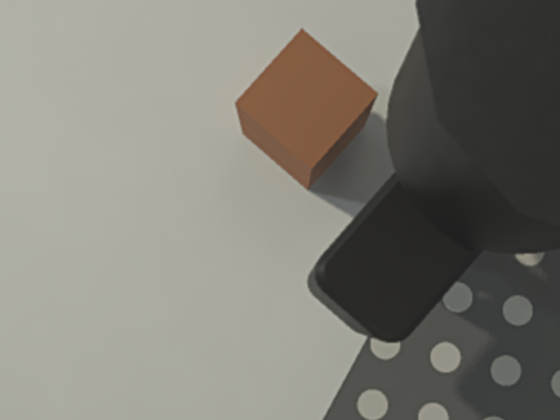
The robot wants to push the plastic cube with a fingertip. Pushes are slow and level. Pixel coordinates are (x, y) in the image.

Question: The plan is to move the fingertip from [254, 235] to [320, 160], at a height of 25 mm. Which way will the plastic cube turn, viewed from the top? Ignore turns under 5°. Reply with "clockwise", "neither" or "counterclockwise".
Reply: counterclockwise
